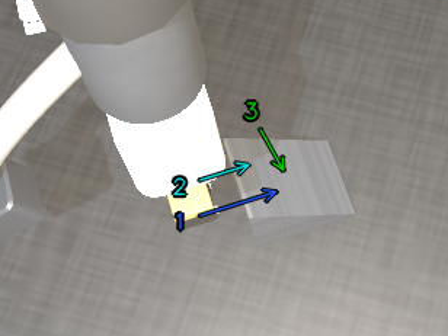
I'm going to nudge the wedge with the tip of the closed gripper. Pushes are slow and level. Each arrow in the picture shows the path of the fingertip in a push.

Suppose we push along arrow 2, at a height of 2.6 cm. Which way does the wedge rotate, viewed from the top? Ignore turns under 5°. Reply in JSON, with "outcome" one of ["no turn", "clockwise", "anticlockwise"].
{"outcome": "clockwise"}
